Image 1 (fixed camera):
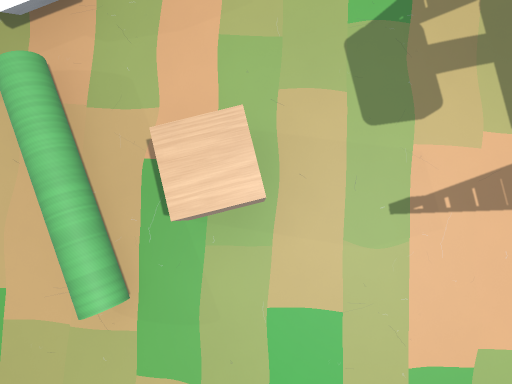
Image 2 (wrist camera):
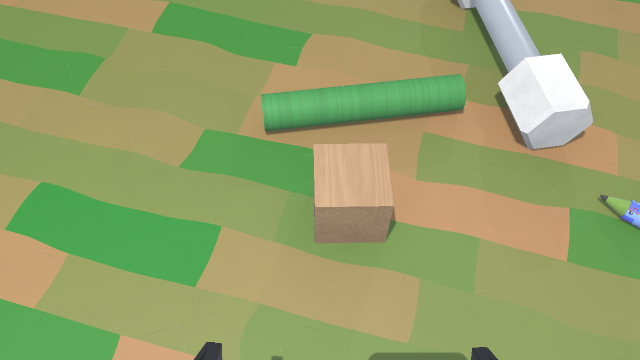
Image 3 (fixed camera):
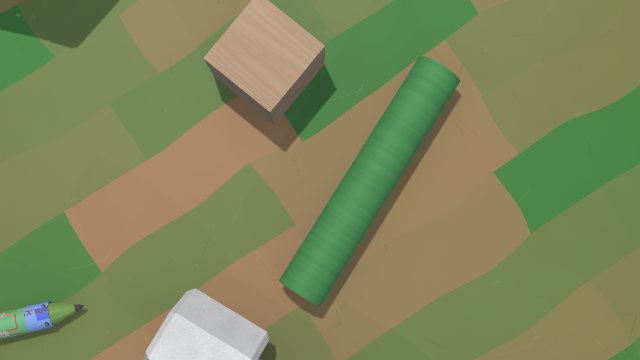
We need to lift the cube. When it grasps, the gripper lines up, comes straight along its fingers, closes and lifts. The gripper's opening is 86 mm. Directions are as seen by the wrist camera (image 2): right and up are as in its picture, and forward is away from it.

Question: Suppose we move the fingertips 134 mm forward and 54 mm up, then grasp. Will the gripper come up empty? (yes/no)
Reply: no
